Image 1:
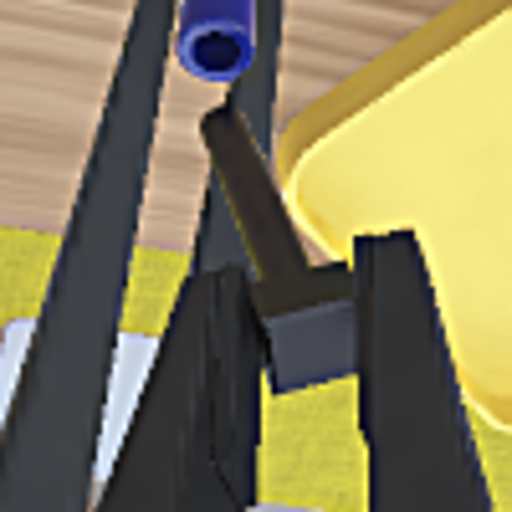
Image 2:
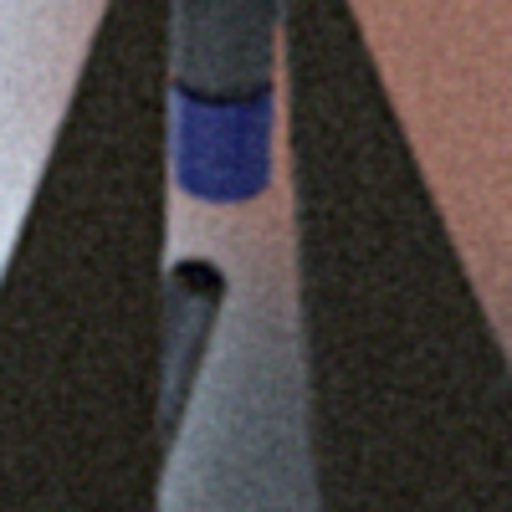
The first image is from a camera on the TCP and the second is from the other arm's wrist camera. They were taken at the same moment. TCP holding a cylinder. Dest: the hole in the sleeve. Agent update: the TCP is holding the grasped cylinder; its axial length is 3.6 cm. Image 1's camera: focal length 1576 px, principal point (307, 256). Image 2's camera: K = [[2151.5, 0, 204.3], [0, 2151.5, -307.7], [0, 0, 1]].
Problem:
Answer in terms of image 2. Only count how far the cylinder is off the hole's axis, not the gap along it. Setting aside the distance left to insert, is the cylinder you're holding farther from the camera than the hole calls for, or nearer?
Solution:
Nearer
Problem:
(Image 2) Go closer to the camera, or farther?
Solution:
Farther.
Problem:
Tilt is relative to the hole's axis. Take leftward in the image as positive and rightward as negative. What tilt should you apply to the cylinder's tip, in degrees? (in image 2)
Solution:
14.4°
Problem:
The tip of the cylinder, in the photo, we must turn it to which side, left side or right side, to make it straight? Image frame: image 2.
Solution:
left
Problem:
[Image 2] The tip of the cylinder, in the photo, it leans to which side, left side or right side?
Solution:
right
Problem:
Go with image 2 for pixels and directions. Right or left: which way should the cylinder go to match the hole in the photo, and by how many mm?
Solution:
Right, 1.5 mm
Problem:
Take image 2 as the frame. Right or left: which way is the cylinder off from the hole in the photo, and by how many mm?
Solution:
Left, 1.5 mm
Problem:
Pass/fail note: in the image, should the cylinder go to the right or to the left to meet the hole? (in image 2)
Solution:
To the right
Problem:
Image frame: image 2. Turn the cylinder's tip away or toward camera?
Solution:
away
